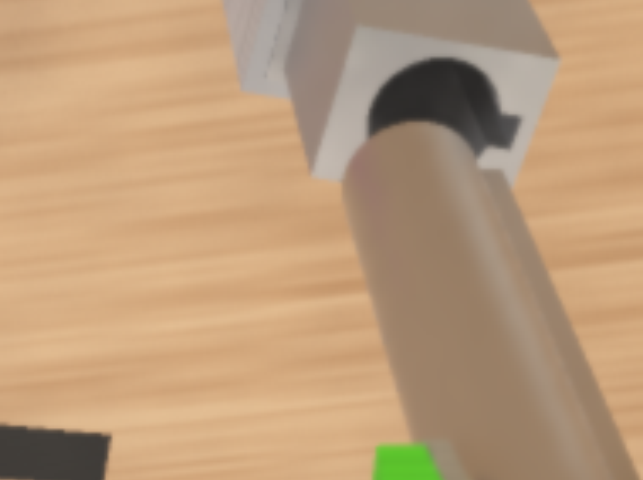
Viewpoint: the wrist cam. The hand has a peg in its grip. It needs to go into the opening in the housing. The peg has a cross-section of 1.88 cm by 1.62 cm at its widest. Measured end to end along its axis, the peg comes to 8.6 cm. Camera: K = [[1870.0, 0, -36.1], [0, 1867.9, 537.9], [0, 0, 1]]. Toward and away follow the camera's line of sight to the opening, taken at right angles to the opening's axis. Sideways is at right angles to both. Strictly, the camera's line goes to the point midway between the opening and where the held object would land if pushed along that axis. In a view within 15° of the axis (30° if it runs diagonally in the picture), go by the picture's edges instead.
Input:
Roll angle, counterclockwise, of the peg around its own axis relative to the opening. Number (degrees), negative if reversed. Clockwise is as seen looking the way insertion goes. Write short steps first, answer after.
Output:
Across its tip, its midline runs from (330, 183) to (488, 185)
Matched to the opening, that would run from (333, 171) to (485, 196)
So it's rolled about 9° counterclockwise
So: 9

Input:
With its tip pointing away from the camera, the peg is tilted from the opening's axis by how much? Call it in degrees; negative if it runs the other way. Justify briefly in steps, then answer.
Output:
If it were straight, the peg would be seen about 29° from end-on
It's seen about 29° from end-on
Its rear end leans 29 - 29 = 0°
So: 0

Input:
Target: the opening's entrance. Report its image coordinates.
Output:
(433, 119)

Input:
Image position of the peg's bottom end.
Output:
(409, 184)

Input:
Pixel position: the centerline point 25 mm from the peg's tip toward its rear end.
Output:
(446, 289)

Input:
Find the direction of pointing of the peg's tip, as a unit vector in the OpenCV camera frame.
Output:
[0.03, -0.61, 0.79]

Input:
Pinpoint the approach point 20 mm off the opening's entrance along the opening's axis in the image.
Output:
(461, 193)

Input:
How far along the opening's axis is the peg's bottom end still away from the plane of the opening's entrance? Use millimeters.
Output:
16.5 mm

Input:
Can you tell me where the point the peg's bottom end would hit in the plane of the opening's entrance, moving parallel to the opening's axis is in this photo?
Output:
(388, 124)
